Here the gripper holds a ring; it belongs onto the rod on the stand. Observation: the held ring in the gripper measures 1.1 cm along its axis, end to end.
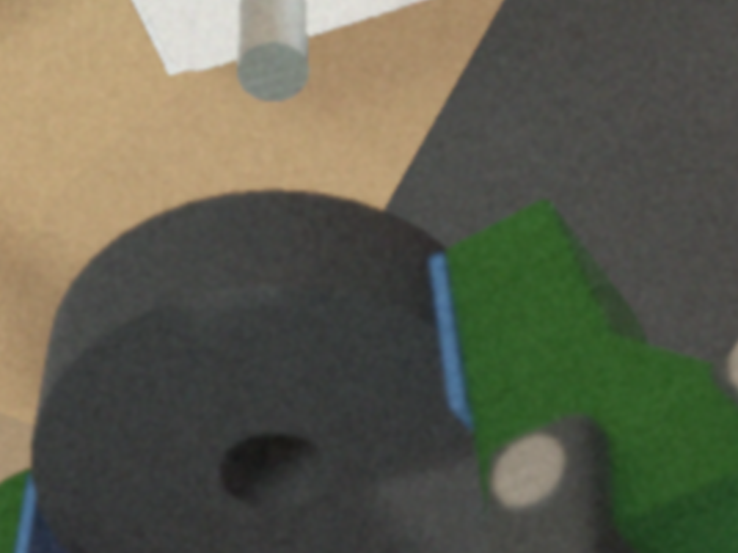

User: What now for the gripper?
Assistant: It's lined up and straight, so guide it straight on.

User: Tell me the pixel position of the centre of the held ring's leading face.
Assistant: [274, 365]

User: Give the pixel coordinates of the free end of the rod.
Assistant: [272, 72]

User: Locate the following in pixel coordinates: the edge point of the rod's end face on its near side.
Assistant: [272, 41]

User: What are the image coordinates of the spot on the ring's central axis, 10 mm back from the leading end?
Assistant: [274, 460]

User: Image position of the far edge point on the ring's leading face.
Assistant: [274, 519]

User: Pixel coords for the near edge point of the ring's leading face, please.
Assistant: [273, 186]

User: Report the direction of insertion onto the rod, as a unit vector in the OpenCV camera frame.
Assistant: [-0.02, -0.51, 0.86]

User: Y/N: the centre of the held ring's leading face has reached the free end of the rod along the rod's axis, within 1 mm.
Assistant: no

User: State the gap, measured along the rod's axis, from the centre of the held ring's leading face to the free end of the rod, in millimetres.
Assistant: 42.7

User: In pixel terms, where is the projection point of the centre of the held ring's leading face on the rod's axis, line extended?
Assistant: [274, 365]

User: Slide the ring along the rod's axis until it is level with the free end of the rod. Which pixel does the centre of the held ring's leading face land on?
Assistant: [272, 72]

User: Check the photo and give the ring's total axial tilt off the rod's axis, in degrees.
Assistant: 0
